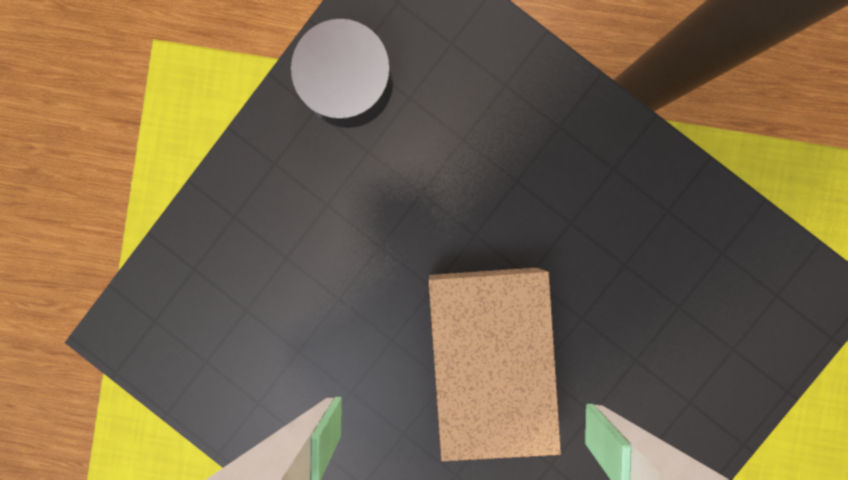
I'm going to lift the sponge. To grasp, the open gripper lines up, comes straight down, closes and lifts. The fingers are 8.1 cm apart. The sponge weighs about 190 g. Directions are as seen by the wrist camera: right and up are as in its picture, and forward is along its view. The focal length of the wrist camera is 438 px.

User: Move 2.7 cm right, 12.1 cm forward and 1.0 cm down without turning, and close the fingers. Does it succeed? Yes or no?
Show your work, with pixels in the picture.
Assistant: Open fingertips: [423, 354] and [556, 357]
Their height above the table: 2.4 cm
Way in: clear.
The fingers overlap it by 0.7 cm from their tips.
Width at the pads: 7.1 cm
Once gripped, the pads press on it about 5° from head-on.
Weight: about 190 g
Center of mass: [491, 359], 0.5 cm horizontally from the middle of where it's gripped
The pads can hold that.
Answer: Yes
